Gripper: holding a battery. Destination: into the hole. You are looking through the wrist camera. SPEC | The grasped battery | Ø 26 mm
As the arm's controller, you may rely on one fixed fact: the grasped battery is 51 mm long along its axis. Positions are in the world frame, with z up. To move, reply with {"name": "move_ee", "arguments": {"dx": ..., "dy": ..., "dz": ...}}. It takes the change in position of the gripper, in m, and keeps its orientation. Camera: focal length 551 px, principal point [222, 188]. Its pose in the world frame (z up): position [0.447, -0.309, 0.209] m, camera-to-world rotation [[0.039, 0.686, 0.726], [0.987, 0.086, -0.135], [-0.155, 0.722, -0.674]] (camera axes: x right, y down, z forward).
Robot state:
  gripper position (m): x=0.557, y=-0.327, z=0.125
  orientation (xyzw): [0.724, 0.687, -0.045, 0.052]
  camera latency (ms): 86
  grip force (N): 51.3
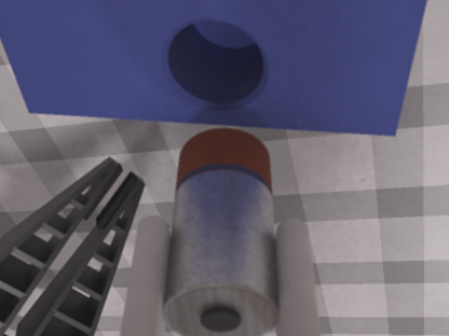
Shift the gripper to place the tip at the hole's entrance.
{"name": "move_ee", "arguments": {"dx": -0.023, "dy": -0.004, "dz": -0.013}}
